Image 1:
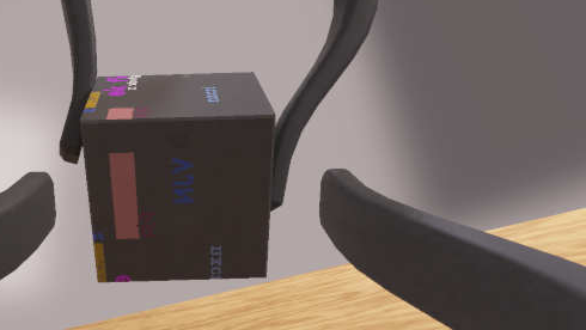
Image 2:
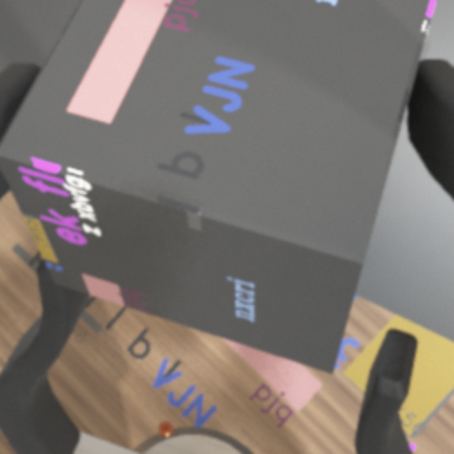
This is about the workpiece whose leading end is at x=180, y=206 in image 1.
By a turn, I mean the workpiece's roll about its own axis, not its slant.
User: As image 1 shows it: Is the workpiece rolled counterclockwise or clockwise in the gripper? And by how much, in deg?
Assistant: Counterclockwise, 18°

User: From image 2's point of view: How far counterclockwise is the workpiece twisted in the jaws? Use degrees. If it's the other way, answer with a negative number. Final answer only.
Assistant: -18
